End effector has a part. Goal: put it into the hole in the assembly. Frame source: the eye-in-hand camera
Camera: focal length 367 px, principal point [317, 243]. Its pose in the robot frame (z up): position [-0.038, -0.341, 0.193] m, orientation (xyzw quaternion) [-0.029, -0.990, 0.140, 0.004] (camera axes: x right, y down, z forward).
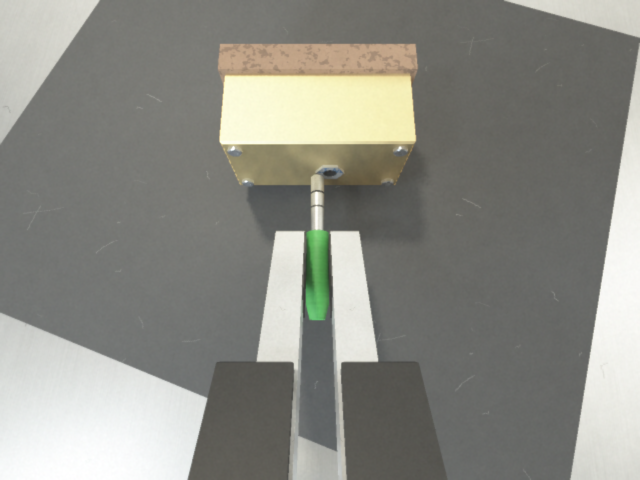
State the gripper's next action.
Move the part 6.2 mm to the right. Then slide it straight in.
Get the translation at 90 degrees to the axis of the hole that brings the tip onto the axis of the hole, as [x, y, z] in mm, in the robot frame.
[-6.2, 0.4, 0.1]
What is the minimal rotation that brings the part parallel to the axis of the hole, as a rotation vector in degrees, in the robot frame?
[0, 0, 0]
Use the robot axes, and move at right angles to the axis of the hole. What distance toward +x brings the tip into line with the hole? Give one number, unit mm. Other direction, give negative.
-6.2
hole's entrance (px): [329, 173]
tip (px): [317, 176]
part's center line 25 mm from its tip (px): [317, 223]
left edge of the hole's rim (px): [323, 173]
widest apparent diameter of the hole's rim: 14 px
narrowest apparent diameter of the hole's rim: 6 px
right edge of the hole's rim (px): [336, 173]
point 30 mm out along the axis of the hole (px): [330, 230]
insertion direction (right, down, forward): [0.00, -0.96, 0.28]
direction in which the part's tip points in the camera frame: [0.00, -0.96, 0.28]
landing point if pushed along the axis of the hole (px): [317, 173]
